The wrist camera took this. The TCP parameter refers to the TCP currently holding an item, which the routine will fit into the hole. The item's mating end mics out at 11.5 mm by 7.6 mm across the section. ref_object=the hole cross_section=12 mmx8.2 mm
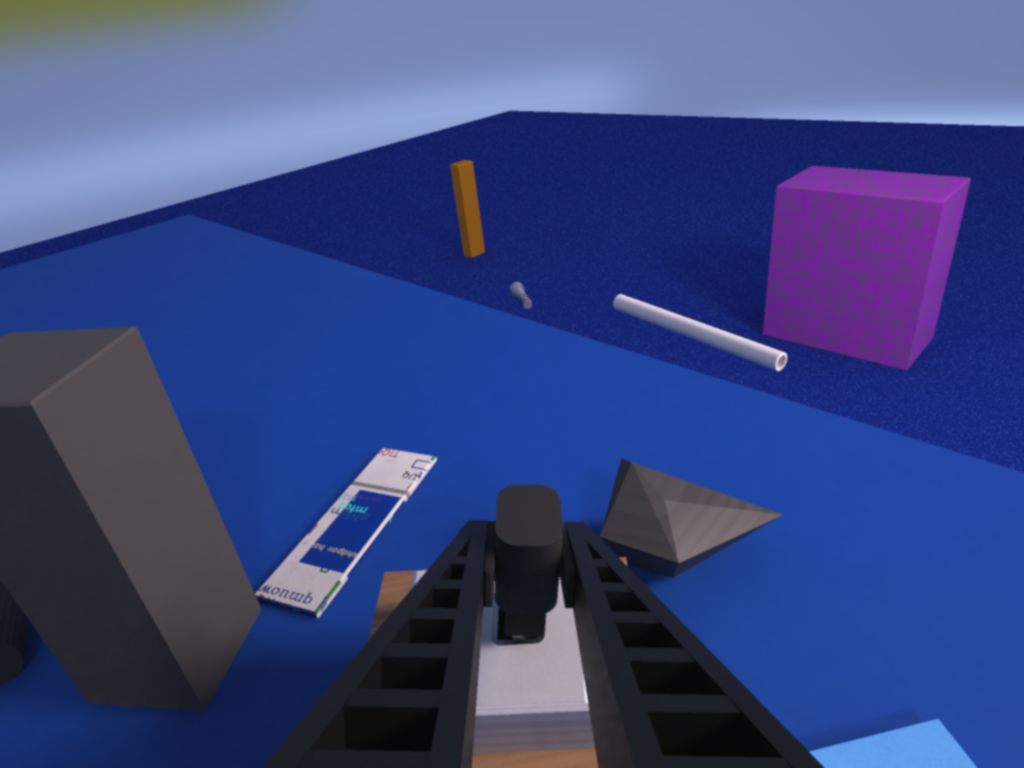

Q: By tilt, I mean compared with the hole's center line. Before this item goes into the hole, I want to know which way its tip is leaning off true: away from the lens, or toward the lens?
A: Away from the lens
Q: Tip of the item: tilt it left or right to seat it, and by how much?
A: Right by 7°
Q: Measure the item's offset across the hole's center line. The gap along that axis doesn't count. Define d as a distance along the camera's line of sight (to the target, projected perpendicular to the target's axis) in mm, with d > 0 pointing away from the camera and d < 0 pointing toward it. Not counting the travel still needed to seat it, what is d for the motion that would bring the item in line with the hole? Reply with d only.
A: 2.0
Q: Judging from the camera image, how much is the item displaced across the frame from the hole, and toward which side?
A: 1.3 mm toward the right
